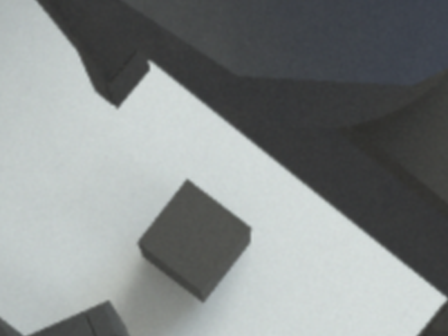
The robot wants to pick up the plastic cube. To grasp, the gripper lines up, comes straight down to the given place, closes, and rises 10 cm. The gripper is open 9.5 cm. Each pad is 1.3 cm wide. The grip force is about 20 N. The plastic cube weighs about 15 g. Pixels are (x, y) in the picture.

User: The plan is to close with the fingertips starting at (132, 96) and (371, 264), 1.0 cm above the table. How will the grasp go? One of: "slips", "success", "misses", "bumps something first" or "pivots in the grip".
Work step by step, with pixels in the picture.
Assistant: Way in: clear.
Between the pads: nothing. They close 0.8 cm to the side of it.
Answer: misses
